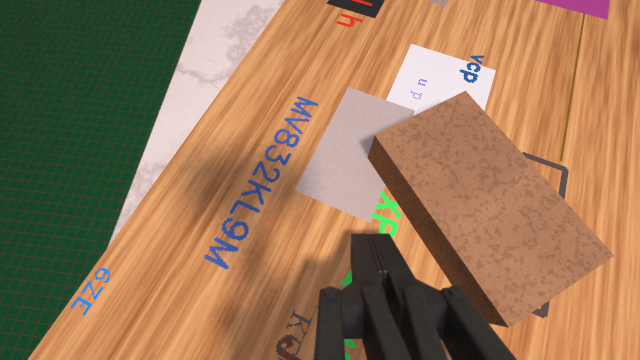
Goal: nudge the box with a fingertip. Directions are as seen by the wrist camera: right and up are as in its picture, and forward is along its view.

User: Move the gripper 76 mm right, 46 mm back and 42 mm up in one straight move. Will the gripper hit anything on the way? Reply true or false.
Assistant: true

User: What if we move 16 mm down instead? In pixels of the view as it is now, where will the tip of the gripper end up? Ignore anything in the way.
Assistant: [369, 276]
